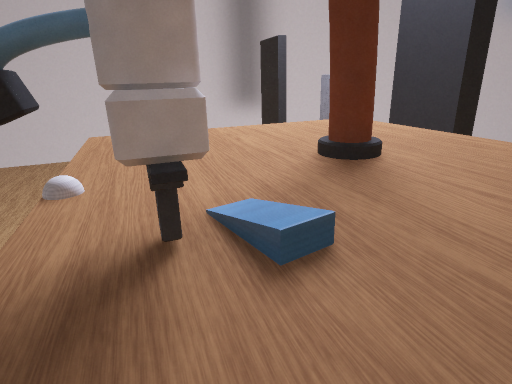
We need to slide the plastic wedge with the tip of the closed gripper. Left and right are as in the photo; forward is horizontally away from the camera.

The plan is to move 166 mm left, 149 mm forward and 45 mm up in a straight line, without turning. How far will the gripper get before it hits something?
All the way
